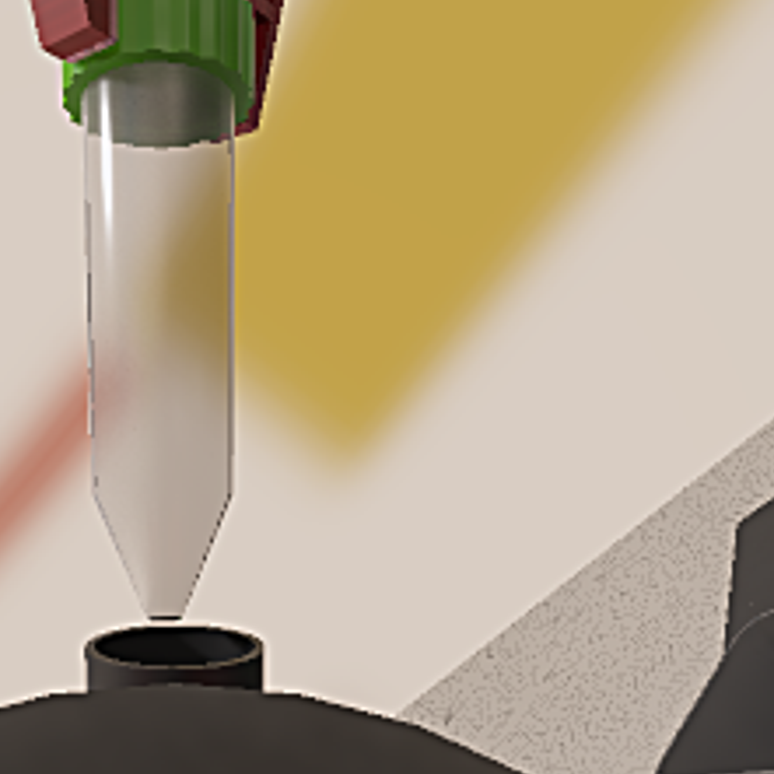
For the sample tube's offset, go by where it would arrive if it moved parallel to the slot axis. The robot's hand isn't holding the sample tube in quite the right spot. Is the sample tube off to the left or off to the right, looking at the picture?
It's off to the left.

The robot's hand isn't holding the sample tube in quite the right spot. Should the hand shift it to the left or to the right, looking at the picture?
It should shift it to the right.

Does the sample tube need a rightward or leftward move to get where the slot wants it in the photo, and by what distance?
Rightward, 2.1 mm

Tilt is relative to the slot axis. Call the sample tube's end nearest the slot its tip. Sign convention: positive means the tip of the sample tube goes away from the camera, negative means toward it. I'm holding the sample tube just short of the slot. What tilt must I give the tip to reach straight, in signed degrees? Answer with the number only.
3

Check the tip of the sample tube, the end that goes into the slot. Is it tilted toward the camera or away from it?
Toward the camera
